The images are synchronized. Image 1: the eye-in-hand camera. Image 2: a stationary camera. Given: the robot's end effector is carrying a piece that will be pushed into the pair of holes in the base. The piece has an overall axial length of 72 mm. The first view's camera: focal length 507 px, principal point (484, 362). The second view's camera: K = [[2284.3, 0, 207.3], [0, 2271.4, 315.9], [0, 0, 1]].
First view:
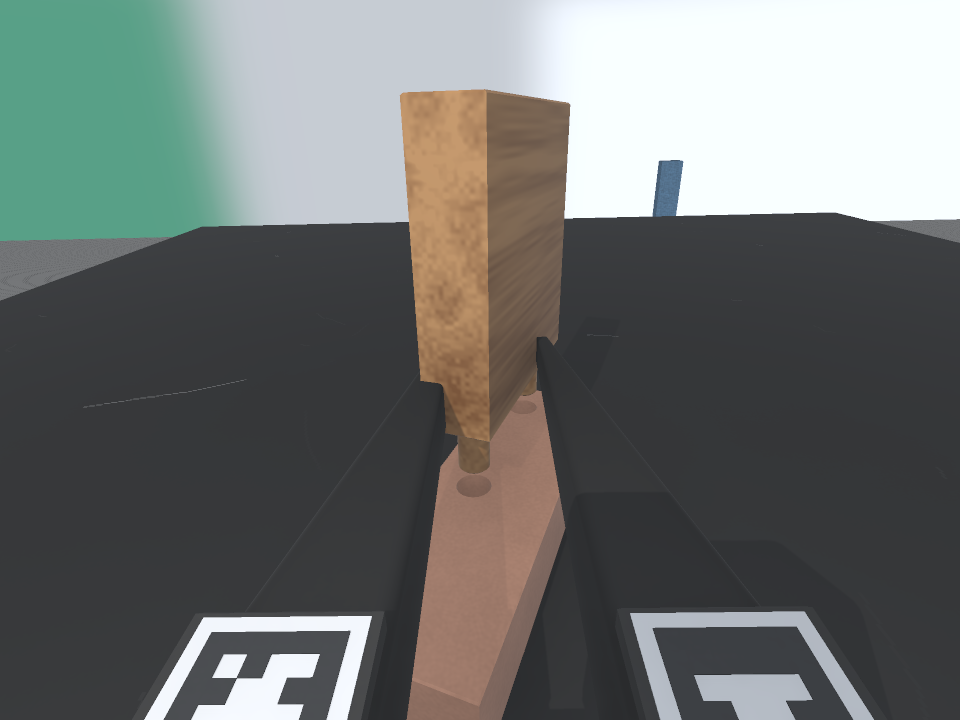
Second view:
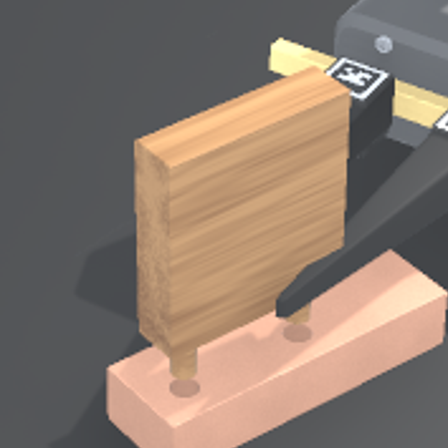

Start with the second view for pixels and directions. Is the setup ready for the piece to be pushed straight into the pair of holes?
Yes. It's lined up and straight, so push it straight in.

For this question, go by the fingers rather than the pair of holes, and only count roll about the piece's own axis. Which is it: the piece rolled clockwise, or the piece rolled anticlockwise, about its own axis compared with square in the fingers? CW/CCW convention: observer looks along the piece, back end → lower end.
clockwise
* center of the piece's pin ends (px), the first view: (502, 423)
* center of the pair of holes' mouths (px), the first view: (501, 441)
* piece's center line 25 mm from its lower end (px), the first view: (502, 330)
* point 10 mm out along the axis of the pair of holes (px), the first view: (501, 407)
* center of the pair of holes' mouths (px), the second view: (241, 360)
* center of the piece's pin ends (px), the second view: (241, 344)
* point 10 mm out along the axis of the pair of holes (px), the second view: (242, 330)
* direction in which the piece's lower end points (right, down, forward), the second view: [0.00, 0.77, 0.64]
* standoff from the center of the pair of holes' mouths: 5.2 mm
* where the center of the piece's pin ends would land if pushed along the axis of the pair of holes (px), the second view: (240, 360)
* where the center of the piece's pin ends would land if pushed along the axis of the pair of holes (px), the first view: (502, 441)

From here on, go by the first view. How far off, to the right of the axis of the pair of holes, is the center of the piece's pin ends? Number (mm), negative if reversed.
0.3
